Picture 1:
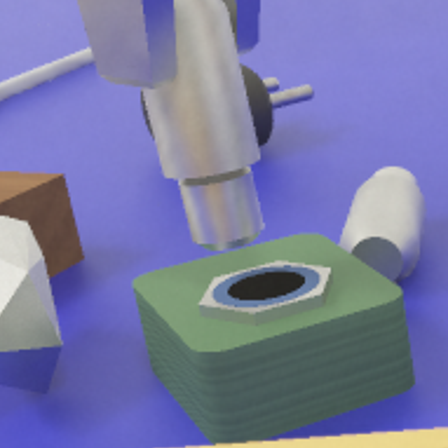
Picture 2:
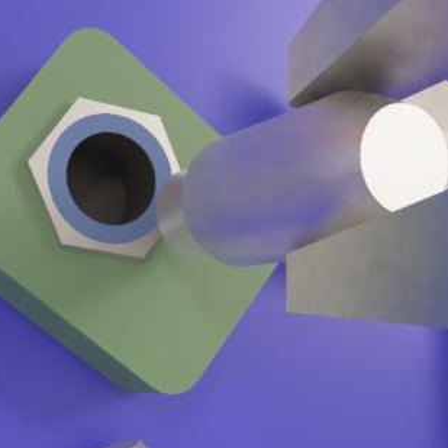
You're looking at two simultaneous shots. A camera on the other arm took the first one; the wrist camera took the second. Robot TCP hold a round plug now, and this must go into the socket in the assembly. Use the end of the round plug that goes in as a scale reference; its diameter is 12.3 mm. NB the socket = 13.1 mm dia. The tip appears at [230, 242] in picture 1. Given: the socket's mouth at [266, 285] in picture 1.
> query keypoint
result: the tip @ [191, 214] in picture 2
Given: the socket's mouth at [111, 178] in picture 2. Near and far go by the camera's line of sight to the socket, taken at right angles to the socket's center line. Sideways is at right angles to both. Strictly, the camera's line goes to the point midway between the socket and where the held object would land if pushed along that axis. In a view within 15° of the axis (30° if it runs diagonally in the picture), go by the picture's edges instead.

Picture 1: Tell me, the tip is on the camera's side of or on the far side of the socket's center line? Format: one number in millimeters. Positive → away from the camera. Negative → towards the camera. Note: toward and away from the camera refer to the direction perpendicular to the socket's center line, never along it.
10.1
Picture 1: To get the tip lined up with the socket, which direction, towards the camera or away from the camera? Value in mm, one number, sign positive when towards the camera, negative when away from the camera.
10.1
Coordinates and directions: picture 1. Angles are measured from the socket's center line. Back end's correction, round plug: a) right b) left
a
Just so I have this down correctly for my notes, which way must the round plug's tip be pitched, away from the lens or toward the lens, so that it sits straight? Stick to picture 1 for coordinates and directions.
Away
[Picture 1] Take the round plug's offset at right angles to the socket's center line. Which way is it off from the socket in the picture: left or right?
Left
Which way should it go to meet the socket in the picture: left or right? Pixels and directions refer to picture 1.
Right
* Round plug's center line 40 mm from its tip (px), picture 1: [176, 13]
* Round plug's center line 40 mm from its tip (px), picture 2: [364, 170]
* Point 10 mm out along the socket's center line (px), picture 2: [134, 164]
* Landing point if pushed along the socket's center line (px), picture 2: [177, 220]
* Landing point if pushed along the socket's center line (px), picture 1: [236, 270]
